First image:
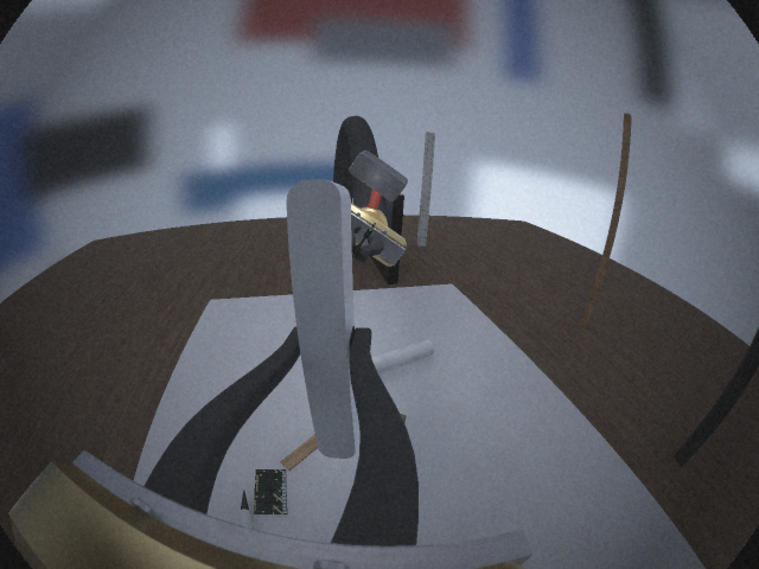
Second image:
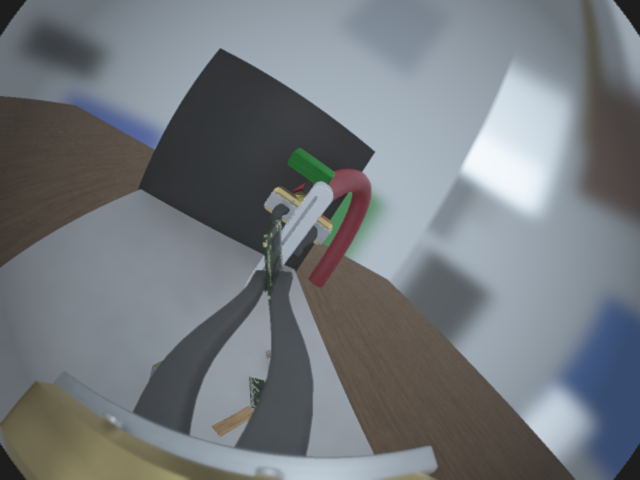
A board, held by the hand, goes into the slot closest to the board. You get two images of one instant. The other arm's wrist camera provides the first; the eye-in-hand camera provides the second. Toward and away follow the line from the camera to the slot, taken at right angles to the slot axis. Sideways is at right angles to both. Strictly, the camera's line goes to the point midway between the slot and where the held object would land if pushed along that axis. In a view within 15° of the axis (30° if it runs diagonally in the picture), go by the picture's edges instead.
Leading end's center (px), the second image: (281, 258)
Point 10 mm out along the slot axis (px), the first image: (340, 263)
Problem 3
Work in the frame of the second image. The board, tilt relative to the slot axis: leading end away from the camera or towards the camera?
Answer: Towards
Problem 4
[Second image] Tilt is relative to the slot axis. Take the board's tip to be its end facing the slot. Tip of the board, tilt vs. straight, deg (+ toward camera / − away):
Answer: 2°
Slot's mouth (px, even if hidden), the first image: (337, 268)
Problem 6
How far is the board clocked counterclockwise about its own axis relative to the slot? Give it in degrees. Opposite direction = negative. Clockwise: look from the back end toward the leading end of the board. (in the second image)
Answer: 35
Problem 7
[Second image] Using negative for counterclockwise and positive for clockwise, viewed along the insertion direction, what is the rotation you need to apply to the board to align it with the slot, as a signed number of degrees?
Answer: +35°
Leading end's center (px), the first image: (351, 257)
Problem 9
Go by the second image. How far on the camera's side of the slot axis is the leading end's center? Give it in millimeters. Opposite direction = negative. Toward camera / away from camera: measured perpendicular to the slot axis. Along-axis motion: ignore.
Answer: -7.5
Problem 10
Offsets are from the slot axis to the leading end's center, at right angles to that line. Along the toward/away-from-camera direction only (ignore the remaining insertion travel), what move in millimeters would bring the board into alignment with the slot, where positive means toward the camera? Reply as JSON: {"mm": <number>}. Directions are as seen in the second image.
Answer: {"mm": 7.5}
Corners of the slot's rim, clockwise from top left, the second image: (315, 195), (318, 197), (282, 246), (280, 244)
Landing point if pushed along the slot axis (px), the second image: (294, 229)
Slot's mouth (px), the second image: (298, 221)
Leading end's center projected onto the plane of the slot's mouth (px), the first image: (336, 284)
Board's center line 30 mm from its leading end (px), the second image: (269, 284)
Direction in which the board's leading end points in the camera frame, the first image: [-0.02, 0.26, -0.97]
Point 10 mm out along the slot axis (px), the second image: (297, 224)
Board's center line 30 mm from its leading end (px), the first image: (356, 250)
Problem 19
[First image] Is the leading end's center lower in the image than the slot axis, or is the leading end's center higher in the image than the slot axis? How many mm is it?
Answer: Lower, 7.5 mm
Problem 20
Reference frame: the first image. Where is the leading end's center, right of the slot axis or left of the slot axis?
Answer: Left
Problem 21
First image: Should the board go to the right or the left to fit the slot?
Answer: It should go to the right.
